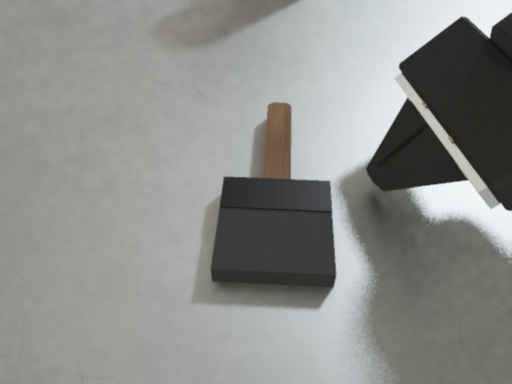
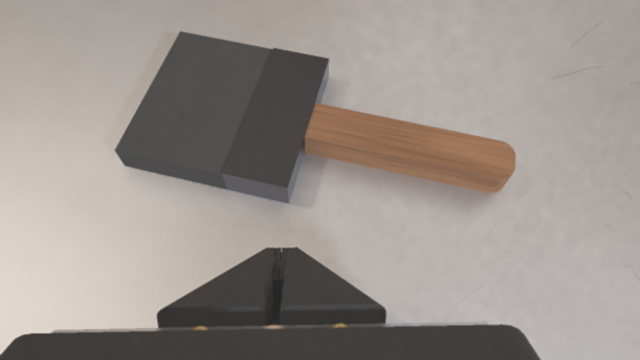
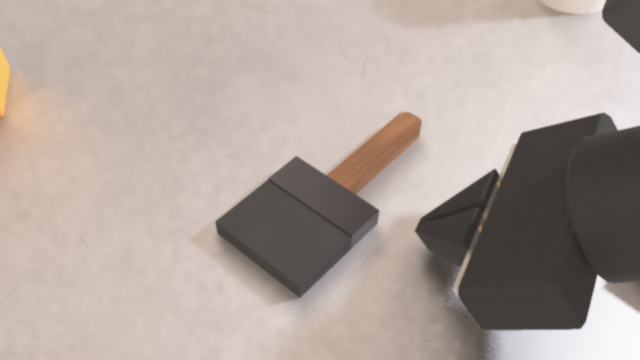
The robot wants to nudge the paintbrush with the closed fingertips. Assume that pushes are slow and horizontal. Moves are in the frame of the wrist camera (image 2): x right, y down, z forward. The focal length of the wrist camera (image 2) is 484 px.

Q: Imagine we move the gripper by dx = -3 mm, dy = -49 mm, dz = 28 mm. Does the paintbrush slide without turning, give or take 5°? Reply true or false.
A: true

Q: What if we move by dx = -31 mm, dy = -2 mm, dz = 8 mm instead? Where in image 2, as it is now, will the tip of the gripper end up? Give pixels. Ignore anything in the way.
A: (201, 258)
